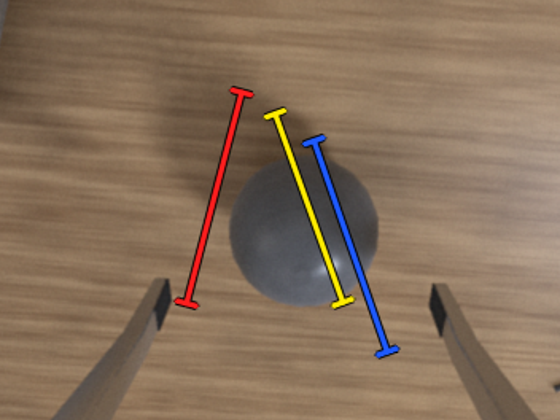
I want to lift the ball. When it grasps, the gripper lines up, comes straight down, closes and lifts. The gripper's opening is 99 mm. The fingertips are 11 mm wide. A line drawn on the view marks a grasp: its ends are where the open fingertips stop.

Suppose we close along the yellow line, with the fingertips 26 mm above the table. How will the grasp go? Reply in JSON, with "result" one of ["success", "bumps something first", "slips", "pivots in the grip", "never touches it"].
{"result": "success"}
